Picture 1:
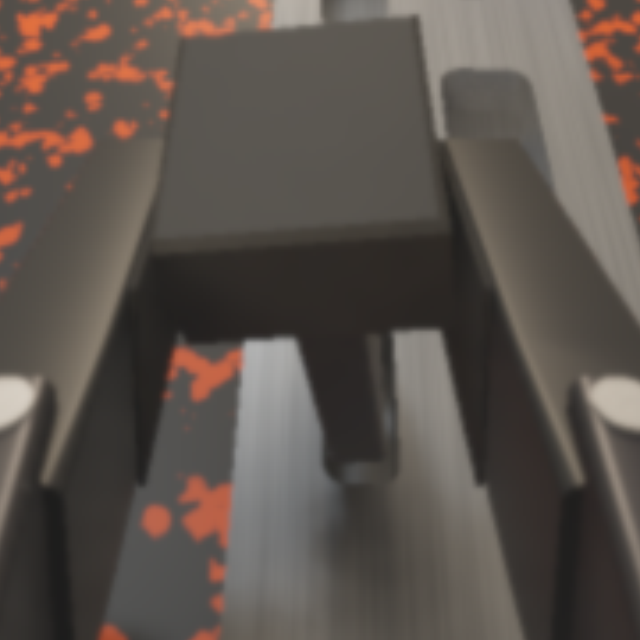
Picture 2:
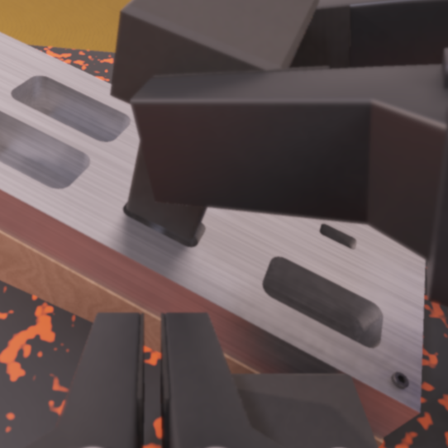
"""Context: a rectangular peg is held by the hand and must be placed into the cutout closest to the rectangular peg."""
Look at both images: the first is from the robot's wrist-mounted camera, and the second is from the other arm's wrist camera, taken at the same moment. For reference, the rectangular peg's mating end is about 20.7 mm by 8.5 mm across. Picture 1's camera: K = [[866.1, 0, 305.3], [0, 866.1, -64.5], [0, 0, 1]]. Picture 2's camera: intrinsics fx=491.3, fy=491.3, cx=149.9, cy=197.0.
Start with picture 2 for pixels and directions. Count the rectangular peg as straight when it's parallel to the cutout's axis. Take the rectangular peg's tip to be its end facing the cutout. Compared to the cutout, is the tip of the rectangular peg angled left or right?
Right.
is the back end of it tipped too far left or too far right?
left
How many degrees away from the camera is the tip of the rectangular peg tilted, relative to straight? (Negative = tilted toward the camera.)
7°
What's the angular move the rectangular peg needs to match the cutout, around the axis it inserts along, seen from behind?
2 degrees clockwise
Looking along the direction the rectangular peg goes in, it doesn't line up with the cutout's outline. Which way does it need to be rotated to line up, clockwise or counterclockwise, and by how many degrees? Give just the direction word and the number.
clockwise 2
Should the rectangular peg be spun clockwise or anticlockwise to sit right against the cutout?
clockwise
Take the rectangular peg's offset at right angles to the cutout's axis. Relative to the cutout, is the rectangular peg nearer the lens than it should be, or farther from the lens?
Nearer
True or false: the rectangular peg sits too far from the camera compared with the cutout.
False
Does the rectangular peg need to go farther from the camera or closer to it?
Farther from the camera, by 0.8 mm.
